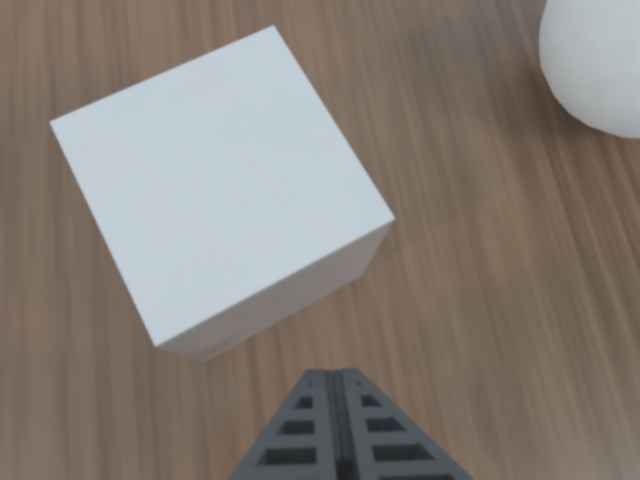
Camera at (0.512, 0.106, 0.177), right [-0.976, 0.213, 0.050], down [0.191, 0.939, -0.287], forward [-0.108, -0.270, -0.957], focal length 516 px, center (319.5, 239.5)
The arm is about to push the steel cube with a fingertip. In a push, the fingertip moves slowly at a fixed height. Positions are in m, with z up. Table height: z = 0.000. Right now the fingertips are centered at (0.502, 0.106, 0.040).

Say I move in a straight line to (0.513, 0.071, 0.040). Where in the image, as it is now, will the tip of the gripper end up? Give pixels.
(263, 261)

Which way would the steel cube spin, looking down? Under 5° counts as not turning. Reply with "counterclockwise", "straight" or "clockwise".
straight
